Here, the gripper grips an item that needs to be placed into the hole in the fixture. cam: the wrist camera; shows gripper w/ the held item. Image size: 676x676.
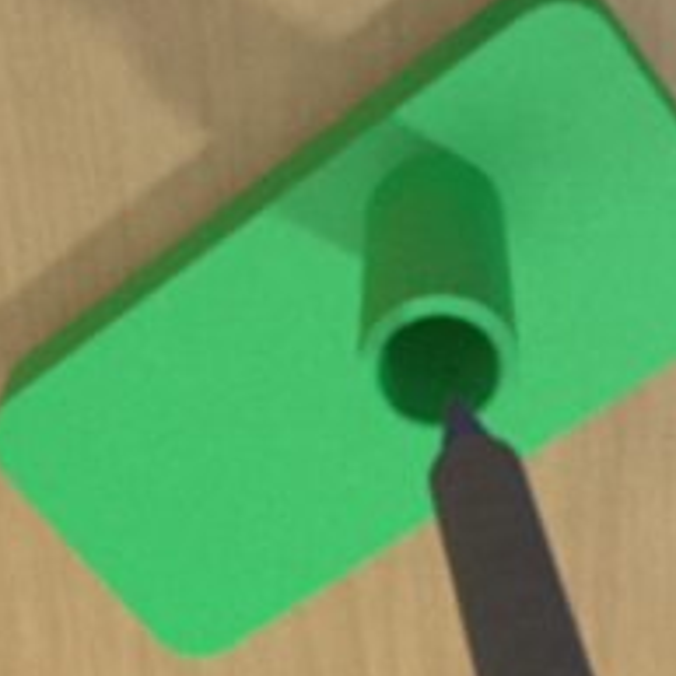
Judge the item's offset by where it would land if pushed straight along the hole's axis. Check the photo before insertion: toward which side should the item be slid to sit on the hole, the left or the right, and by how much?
The left, 1 mm
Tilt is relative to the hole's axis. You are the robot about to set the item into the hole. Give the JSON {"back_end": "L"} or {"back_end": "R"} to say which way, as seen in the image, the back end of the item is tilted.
{"back_end": "R"}
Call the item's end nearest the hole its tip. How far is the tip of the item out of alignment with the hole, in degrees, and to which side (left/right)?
6 degrees, left
